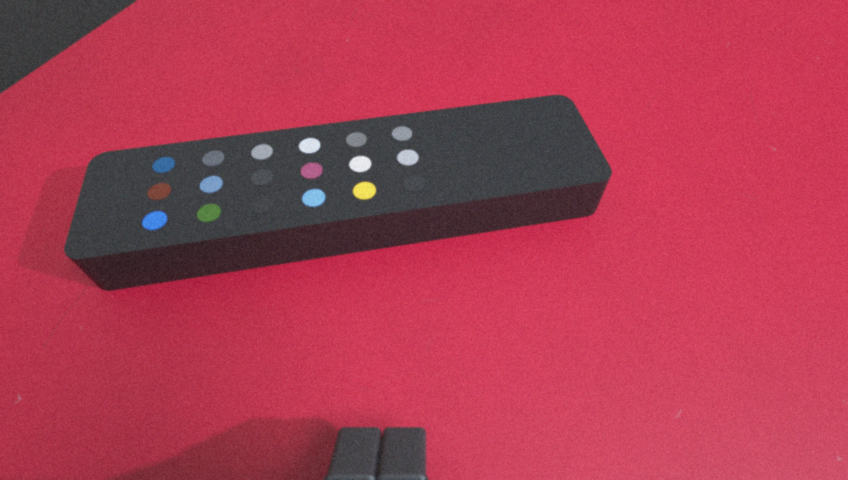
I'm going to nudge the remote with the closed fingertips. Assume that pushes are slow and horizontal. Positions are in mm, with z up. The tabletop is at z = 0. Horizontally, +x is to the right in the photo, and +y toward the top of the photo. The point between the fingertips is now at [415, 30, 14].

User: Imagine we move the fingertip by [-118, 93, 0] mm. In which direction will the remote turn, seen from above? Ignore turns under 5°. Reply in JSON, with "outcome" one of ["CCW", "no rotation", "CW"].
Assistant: {"outcome": "CW"}
